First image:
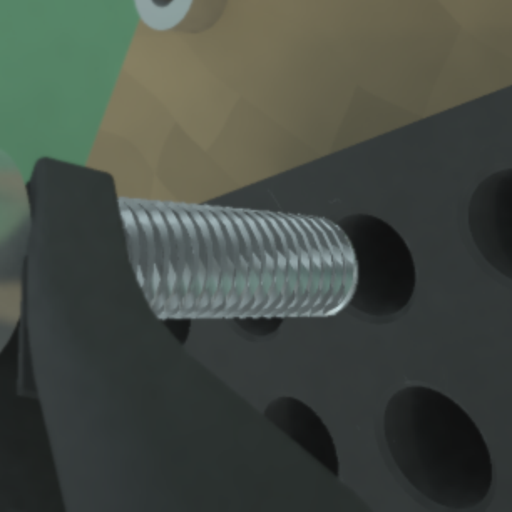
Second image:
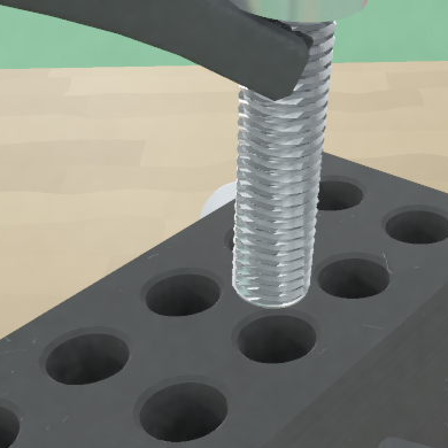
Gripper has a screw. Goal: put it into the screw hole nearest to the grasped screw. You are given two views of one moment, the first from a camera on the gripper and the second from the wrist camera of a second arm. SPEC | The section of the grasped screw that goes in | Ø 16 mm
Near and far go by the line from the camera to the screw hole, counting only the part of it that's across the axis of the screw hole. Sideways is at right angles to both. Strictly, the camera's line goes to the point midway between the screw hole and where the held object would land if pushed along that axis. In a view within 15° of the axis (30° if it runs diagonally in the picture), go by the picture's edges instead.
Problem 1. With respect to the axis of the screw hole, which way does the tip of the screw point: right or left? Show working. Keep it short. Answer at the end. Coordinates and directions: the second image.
Tip at [270, 285]
50 mm back along its center line: [286, 56]
If it were straight, that would be at [249, 45]
The difference has a component of 35.6 px right
At about 5.93 px/mm, that's 35.6 / 5.93 = 6.0 mm
Its back end leans asin(6.0 / 50) = 7° that way, so its tip points left
So: left
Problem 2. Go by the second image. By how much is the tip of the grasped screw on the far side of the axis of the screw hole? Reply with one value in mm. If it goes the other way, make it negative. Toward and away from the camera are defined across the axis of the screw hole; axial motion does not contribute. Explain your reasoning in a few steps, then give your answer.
The second image: tip at [270, 285], screw hole at [276, 334]
The first image: tip at [319, 264], screw hole at [364, 264]
Let g be the gap along the axis, d the offset away from the second image's camera, and s the offset to the right in the second image
s ≈ -0.2 mm
In the second image it looks 10.2 mm out along the axis: 0.79 g + 0.61 d = 10.2
In the first image it looks -1.4 mm across the axis (down is positive): 0.7 d - 0.72 s = -1.4
Solving: g = 14.6 mm, d = -2.2 mm
So: -2.2
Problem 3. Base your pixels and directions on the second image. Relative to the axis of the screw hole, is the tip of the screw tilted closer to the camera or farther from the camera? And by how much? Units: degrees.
farther, 5°
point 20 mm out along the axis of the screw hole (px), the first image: [292, 279]
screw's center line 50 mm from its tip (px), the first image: [61, 253]
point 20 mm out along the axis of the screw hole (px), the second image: [269, 257]
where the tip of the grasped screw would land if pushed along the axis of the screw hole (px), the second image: [275, 341]
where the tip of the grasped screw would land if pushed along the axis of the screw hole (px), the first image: [369, 254]
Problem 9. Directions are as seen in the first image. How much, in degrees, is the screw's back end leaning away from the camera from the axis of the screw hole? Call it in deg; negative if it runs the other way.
1
